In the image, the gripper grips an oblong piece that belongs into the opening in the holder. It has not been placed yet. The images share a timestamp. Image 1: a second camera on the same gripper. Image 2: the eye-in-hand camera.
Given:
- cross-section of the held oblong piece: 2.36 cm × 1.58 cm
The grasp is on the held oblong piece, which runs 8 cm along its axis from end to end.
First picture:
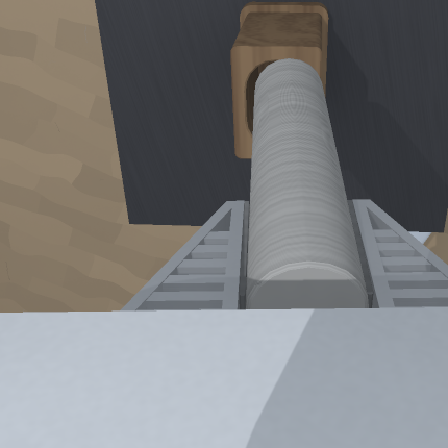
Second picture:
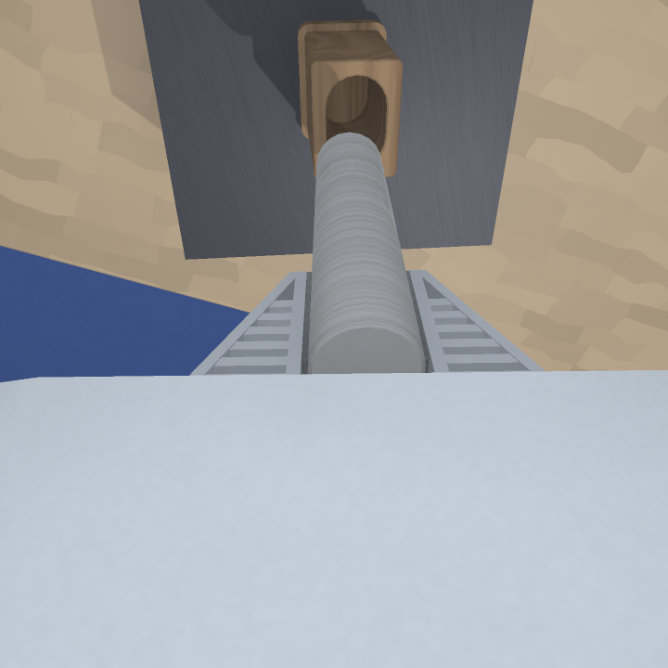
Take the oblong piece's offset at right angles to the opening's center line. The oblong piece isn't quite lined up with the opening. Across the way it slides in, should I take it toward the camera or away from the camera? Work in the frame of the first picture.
away

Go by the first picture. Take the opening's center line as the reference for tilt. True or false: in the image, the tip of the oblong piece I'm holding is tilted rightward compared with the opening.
False

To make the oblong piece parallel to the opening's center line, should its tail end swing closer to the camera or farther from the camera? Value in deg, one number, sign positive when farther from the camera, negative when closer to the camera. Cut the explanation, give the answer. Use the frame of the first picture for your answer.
-1

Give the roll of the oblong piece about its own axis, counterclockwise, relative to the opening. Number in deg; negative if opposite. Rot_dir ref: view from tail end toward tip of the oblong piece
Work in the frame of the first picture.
0

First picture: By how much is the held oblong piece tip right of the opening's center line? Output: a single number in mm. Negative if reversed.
3.1

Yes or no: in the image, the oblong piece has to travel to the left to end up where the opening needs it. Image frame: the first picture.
Yes
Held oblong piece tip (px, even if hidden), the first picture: (288, 108)
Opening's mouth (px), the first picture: (276, 106)
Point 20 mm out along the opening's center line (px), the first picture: (271, 134)
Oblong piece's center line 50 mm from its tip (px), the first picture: (297, 218)
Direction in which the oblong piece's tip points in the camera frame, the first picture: [-0.01, -0.57, 0.82]
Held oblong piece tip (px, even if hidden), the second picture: (348, 179)
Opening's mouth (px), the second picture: (356, 123)
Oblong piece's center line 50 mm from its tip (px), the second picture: (357, 283)
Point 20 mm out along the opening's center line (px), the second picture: (366, 149)
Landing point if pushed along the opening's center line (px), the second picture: (340, 149)
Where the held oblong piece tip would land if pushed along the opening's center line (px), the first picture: (292, 80)
